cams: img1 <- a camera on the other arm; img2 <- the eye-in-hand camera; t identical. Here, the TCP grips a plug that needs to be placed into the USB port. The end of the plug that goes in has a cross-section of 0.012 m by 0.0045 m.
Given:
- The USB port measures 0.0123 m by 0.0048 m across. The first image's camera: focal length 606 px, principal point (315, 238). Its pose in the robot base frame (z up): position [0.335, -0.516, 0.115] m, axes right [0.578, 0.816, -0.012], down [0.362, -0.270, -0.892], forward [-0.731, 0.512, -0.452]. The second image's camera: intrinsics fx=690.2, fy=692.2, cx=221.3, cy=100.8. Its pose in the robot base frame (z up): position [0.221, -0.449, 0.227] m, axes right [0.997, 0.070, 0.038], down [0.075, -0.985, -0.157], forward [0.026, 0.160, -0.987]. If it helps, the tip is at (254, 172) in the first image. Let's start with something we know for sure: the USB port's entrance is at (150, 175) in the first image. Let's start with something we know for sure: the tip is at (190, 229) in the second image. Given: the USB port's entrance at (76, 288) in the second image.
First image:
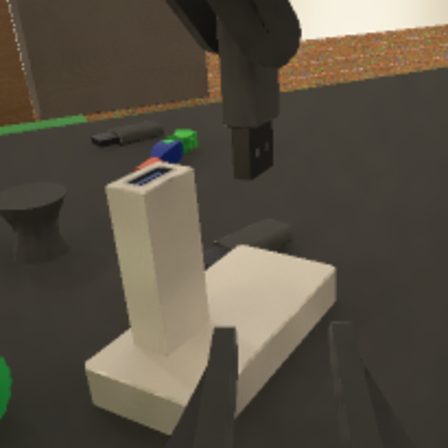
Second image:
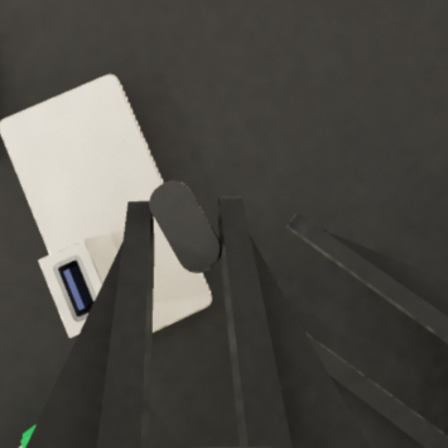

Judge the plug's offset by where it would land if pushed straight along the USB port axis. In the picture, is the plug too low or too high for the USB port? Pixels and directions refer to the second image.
It's too high in the picture.
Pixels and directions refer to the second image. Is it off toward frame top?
Yes
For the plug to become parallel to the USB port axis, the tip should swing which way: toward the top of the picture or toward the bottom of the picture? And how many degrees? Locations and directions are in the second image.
up, 2 degrees
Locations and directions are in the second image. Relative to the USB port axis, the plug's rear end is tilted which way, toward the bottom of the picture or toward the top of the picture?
up
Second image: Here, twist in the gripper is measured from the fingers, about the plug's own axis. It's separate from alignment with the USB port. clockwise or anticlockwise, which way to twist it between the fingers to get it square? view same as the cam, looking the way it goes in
clockwise
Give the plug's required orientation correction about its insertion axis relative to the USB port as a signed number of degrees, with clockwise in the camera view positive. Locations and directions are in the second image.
6°
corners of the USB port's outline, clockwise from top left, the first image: (126, 182), (159, 166), (174, 169), (141, 185)
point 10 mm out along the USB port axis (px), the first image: (145, 137)
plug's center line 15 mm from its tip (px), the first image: (251, 106)
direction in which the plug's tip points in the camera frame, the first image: [-0.01, 0.91, 0.41]
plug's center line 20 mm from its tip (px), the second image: (188, 227)
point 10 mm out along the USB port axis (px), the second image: (69, 293)
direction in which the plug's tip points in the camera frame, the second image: [-0.02, 0.20, 0.98]
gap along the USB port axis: 5.0 mm
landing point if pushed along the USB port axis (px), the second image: (190, 228)
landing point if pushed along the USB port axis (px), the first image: (255, 192)
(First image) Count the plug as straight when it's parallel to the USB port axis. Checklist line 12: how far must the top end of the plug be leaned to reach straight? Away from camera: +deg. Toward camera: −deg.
-2°
